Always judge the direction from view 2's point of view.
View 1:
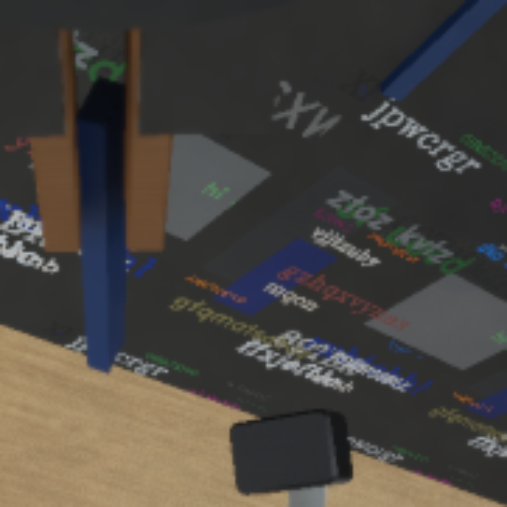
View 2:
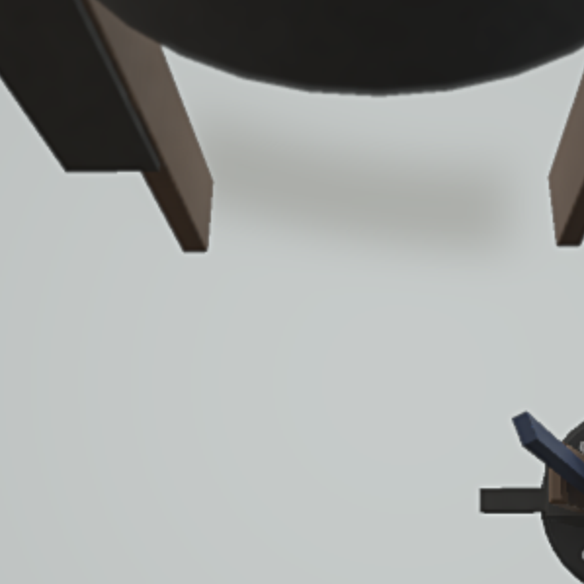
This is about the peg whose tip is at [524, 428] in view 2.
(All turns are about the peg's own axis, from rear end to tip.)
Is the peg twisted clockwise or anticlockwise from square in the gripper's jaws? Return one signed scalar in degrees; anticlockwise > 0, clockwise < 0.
23.0
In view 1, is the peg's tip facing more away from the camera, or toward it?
Away
